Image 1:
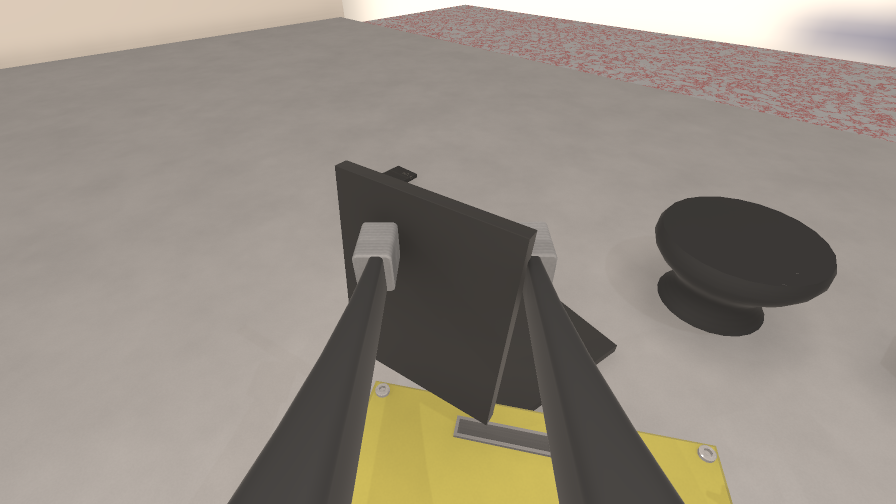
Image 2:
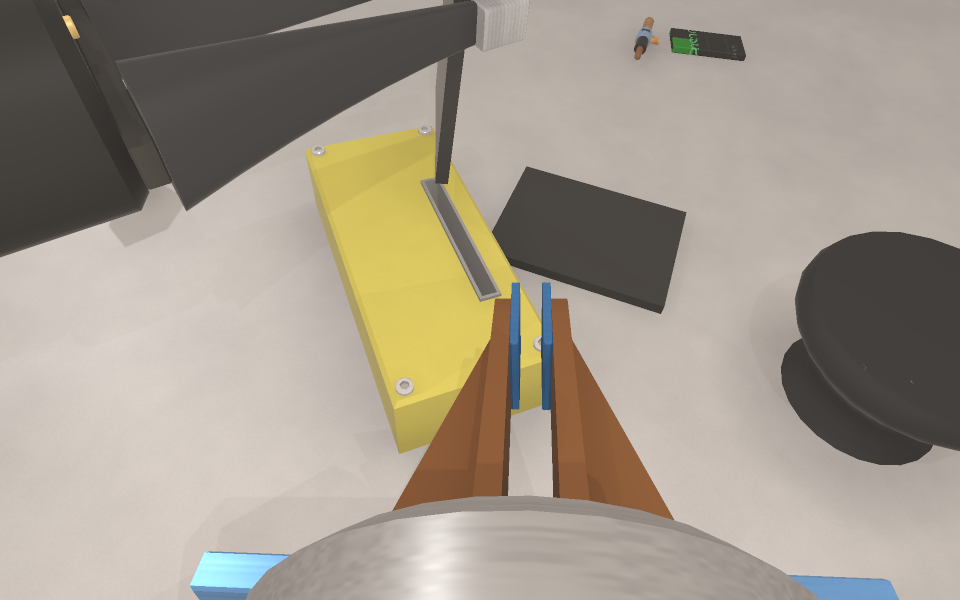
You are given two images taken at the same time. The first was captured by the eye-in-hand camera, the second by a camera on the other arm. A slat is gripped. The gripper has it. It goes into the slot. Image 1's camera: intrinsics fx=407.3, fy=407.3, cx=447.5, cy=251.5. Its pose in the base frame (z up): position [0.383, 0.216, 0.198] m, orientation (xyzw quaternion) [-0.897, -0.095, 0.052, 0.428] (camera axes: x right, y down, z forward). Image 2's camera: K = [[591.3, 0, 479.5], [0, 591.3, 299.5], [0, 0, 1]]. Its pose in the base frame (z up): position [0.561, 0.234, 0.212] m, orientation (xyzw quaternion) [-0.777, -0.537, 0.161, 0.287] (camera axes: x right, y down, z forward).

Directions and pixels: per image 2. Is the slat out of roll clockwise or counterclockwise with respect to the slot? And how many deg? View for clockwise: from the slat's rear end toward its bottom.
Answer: clockwise, 19°
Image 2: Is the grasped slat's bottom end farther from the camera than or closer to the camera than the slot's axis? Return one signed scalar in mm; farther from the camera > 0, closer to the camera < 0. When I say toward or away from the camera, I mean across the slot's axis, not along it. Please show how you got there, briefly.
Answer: Image 2: bottom at [441, 131], slot at [457, 232]
Image 1: bottom at [418, 378], slot at [544, 443]
Let g be the gap along the axis, d the offset away from image 2's camera, and s the offset to the right in image 2
s ≈ -8.0 mm
In image 2 it looks 45.2 mm out along the axis: 0.7 g + 0.71 d + 0.02 s = 45.2
In image 1 it looks -55.2 mm across the axis (right is positive): -0.99 d + 0.15 s = -55.2
Solving: g = 9.5 mm, d = 54.5 mm
Final answer: +54.5
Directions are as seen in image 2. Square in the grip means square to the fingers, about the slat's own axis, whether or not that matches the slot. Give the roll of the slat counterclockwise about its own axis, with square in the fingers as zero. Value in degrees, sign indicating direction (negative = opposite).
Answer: -31
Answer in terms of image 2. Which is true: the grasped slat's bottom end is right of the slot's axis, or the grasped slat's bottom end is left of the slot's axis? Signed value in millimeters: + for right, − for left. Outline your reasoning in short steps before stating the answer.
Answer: Bottom at [441, 131], slot at [457, 232]
Gap along the axis ≈ 9.2 mm
Pushed straight in, it lands at [441, 148]
Its miss has a component of 18.4 px left
Scale that way ≈ 2.29 px/mm
Offset = 18.4 / 2.29 = 8.0 mm
Final answer: -8.0
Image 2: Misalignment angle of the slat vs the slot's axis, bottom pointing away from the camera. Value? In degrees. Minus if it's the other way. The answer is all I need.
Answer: +3
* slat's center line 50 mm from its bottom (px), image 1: [422, 290]
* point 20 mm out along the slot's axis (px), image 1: [551, 416]
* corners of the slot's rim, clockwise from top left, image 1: [459, 418], [635, 453], [637, 470], [457, 432]
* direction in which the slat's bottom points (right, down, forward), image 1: [-0.07, 0.80, 0.60]
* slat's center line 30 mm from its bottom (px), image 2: [447, 73]
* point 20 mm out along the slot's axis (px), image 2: [459, 195]
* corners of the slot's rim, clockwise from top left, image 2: [424, 181], [437, 178], [497, 291], [482, 296]
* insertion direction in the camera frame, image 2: [-0.06, 0.62, 0.78]
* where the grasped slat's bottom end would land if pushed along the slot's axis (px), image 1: [419, 390]
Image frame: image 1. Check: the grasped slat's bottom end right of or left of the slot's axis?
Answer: left
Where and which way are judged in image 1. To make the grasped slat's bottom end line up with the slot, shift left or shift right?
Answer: right
